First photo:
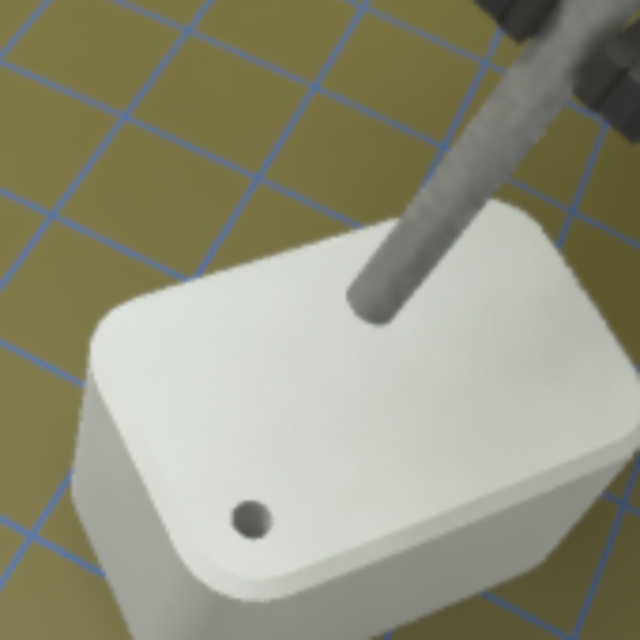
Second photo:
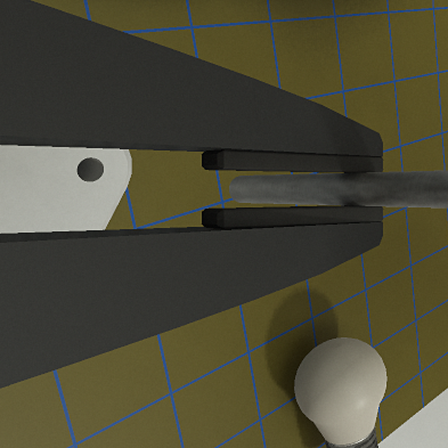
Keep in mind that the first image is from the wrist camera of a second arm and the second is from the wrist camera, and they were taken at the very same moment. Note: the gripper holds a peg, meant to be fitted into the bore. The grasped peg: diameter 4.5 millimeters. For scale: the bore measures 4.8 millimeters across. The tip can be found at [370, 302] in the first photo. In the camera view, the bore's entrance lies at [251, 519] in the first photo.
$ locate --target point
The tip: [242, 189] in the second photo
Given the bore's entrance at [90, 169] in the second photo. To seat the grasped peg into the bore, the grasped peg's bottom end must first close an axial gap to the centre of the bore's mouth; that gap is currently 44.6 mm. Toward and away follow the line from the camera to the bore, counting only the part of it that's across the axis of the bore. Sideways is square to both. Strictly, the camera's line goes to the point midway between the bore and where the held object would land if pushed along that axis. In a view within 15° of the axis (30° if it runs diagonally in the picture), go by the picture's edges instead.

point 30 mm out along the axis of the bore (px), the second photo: [187, 191]
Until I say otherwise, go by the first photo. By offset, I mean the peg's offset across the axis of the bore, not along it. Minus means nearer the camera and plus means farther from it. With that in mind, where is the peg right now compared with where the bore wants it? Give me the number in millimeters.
-1 mm
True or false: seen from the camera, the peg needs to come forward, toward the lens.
False
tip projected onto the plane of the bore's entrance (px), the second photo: [90, 157]
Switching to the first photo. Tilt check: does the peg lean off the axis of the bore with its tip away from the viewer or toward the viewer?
toward
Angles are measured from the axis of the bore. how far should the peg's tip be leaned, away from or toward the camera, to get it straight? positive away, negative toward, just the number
+8°
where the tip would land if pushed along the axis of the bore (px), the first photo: [269, 533]
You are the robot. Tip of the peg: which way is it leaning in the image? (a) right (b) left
b
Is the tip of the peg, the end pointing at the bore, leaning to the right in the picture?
No
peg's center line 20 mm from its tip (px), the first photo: [492, 145]
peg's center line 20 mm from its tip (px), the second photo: [309, 189]
